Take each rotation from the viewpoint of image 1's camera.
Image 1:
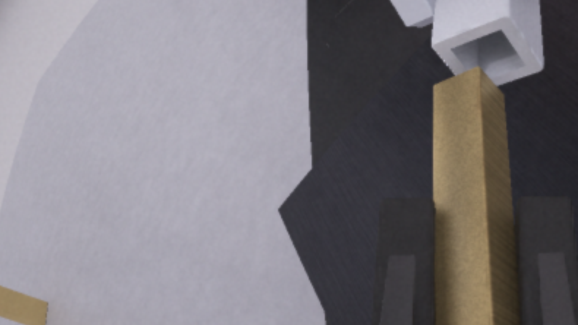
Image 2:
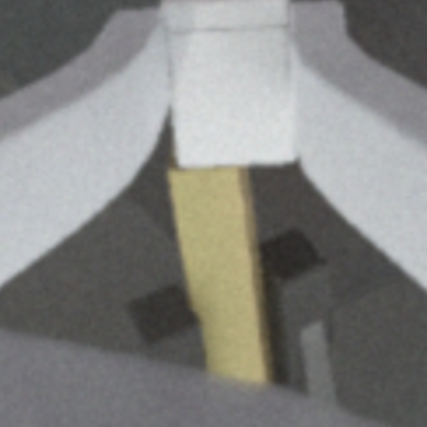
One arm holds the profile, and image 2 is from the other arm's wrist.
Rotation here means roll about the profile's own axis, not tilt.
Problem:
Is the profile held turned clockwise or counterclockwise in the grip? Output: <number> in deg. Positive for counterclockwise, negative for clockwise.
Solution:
30

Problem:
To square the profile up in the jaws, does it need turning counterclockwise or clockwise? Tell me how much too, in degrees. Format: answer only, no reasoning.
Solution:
30 deg clockwise
